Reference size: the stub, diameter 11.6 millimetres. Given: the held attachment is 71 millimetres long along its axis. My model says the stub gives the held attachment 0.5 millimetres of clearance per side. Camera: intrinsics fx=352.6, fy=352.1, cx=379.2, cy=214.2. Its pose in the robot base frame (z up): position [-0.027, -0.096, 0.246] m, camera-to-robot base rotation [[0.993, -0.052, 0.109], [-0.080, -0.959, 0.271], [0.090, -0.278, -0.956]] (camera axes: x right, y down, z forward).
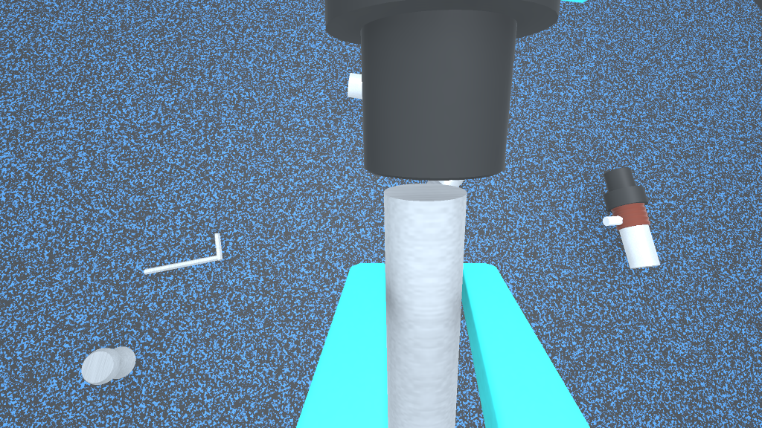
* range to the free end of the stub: 5.1 cm
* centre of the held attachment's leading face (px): (432, 167)
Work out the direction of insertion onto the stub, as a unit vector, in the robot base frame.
[0.00, -0.85, -0.53]
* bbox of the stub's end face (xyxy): [384, 183, 466, 201]
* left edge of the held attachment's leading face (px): (365, 167)
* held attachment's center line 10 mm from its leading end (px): (434, 85)
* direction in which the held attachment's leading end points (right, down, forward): [0.01, 0.96, 0.28]
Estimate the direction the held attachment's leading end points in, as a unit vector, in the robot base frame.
[-0.01, -0.84, -0.54]
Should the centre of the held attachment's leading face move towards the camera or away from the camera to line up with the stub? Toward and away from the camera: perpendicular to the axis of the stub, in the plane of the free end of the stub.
away
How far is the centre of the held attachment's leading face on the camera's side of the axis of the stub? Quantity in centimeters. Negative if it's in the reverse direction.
0.39
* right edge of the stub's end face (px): (466, 191)
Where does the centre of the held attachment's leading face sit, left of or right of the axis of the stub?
right
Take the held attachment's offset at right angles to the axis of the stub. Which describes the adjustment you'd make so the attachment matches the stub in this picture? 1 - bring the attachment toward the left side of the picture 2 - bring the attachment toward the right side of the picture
1
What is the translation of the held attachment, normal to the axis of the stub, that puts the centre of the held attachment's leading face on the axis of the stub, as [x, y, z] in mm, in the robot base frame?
[0.1, 2.1, -3.4]
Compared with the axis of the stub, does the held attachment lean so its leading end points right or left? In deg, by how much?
1 degree left
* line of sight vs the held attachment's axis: 81 degrees
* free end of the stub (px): (424, 191)
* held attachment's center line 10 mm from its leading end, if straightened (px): (433, 85)
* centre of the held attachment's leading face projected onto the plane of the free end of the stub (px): (431, 197)
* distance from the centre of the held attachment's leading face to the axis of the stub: 0.40 cm
